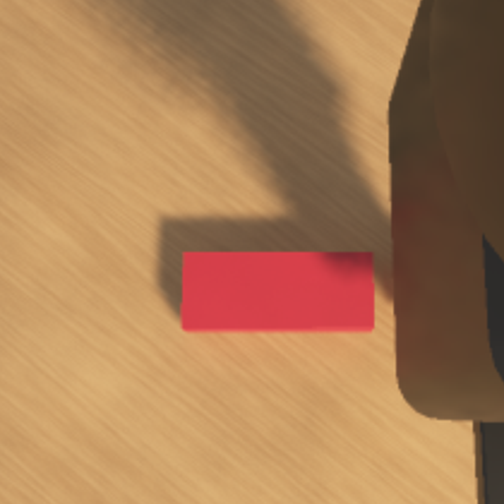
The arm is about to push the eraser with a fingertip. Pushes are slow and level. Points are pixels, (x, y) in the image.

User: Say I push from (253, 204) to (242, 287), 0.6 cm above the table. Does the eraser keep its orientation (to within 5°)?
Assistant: No
